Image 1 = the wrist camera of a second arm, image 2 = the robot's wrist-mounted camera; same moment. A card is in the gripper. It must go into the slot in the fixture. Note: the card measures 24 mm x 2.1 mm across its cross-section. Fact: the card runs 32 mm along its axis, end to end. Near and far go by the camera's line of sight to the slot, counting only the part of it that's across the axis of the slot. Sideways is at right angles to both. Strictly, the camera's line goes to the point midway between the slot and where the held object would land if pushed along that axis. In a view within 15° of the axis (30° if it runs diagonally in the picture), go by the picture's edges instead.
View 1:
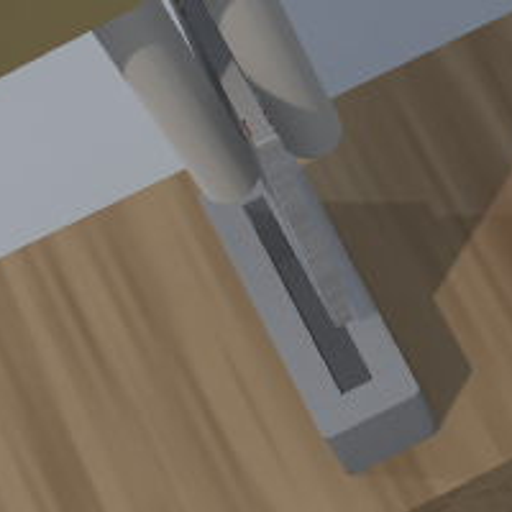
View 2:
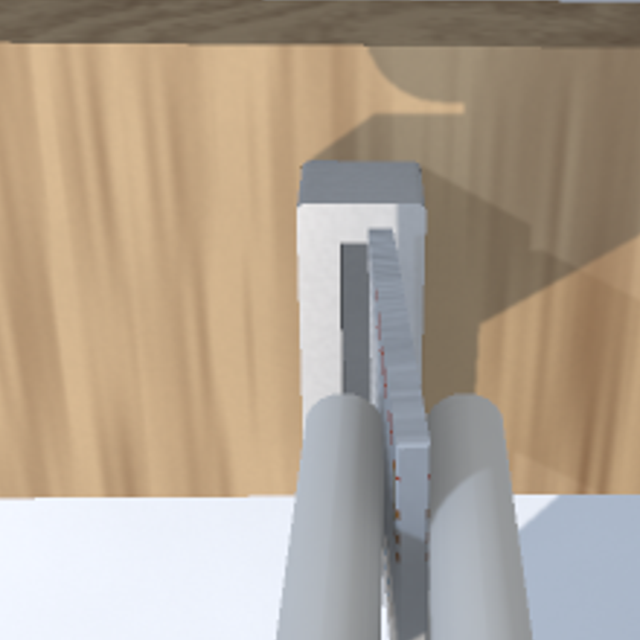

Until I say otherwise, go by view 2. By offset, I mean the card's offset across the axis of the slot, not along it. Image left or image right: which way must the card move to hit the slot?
Image left
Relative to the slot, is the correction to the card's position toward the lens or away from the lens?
Away from the lens
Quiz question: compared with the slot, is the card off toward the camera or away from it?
Toward it
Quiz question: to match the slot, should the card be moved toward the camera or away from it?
Away from it
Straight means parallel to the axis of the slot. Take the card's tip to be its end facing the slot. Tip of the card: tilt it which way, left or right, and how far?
3° to the right
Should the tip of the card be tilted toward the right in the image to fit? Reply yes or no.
yes
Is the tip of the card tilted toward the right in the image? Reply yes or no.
no
